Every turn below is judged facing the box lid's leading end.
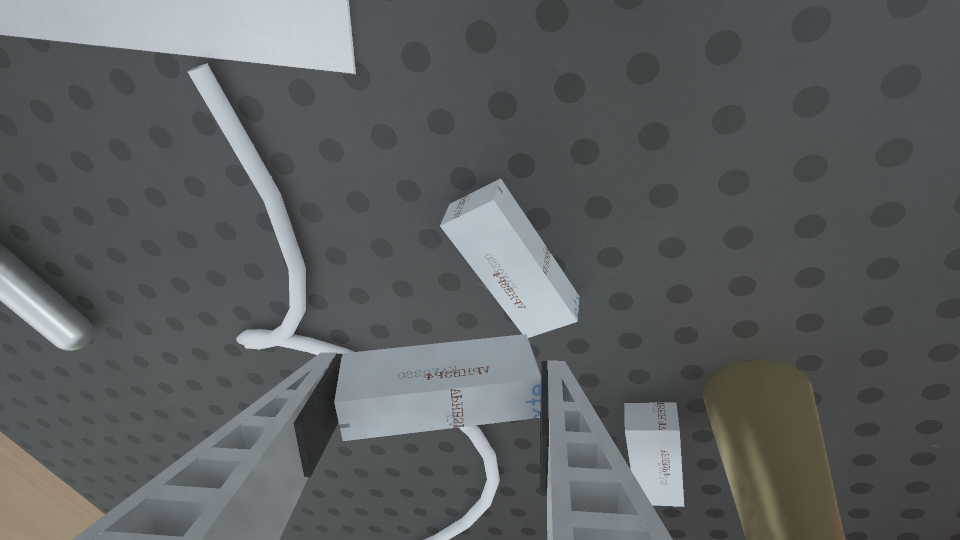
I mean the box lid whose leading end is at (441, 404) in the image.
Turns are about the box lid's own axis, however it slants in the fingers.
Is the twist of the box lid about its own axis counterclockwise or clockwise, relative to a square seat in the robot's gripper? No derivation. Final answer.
clockwise
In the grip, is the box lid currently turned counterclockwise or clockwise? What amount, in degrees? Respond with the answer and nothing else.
clockwise, 13°
